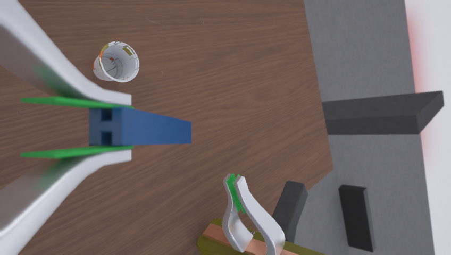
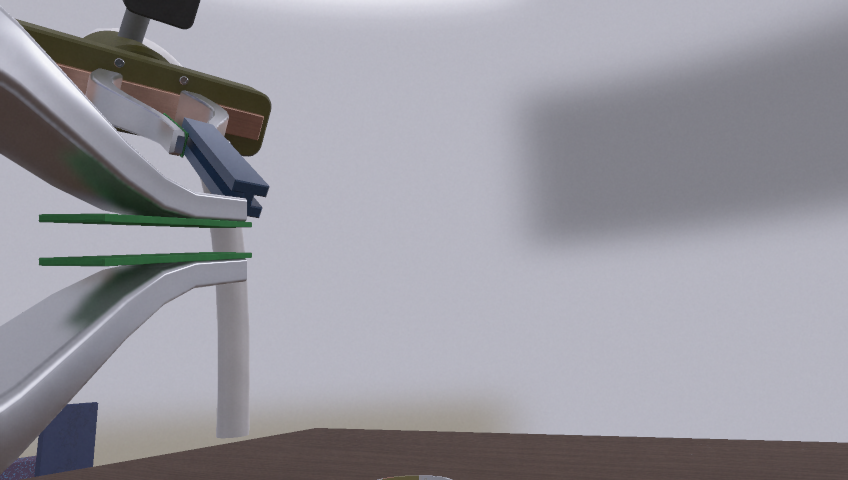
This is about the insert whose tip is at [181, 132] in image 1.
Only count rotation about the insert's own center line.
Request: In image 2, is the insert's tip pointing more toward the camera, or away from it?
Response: Toward
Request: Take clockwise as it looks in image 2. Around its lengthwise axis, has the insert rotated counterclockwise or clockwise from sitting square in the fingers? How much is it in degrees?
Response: Clockwise, 1 deg
